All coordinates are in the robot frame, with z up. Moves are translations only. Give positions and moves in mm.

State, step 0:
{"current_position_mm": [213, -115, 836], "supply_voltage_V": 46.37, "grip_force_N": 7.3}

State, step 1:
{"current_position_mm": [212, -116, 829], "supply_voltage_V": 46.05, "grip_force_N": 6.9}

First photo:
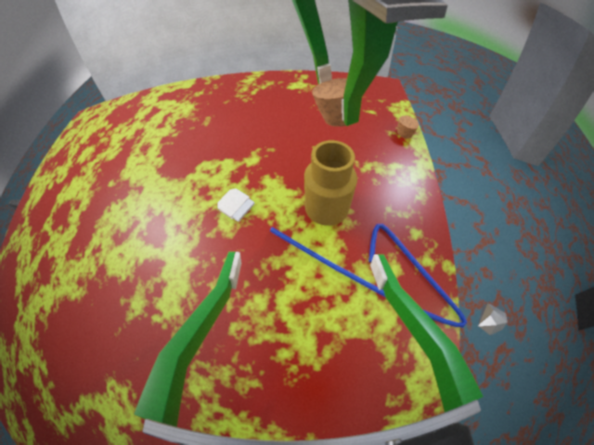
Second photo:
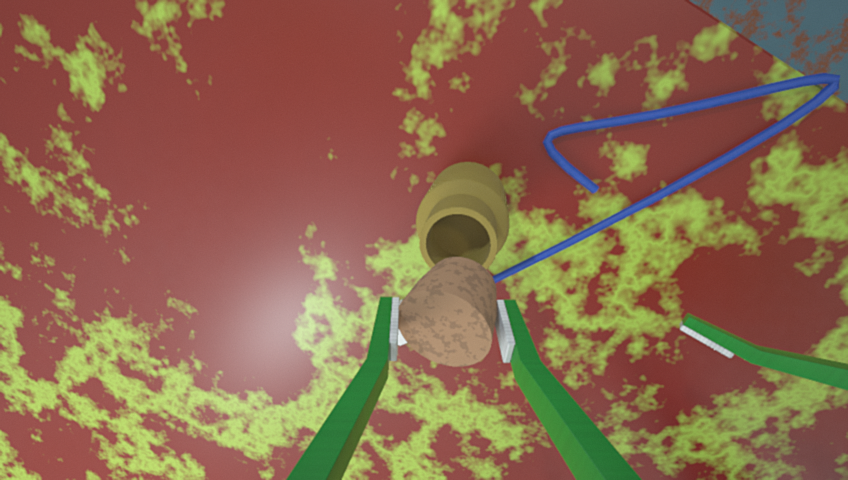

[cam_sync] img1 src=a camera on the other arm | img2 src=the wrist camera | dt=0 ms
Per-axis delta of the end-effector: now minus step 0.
[-1, -1, -7]
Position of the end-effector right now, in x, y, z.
[212, -116, 829]
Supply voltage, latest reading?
46.05 V
